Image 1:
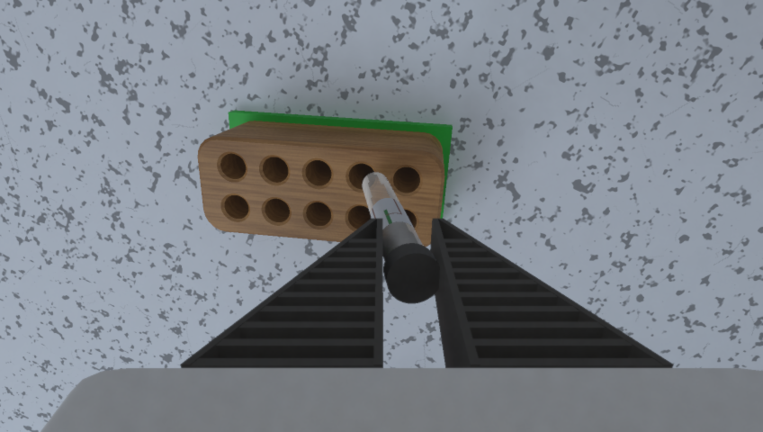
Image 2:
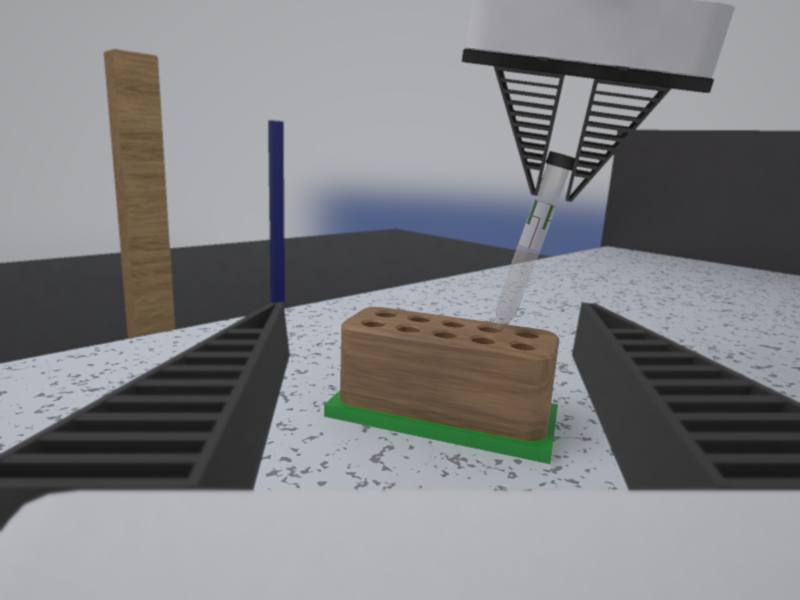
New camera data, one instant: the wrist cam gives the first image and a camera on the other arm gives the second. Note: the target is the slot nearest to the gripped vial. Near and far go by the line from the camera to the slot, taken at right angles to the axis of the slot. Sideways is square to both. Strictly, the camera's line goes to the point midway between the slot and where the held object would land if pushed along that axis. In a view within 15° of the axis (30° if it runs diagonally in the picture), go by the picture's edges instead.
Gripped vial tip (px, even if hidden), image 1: (372, 179)
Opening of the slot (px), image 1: (361, 177)
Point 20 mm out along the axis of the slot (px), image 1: (354, 191)
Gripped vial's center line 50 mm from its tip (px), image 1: (388, 216)
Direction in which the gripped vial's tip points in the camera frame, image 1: [-0.12, -0.33, 0.94]
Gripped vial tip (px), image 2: (499, 329)
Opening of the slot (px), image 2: (490, 328)
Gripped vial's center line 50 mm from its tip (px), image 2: (531, 241)
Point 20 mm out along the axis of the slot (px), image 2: (493, 292)
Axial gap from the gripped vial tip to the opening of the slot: 0 mm
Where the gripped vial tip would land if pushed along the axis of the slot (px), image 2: (499, 330)
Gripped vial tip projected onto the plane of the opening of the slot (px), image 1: (373, 178)

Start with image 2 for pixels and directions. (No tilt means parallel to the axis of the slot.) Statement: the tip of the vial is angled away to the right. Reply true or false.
false

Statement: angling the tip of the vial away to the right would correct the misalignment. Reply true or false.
true

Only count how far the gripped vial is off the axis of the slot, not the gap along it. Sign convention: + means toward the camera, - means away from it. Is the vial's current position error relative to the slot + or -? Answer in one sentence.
The error is +.

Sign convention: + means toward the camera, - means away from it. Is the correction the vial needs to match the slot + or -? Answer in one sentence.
The correction is -.
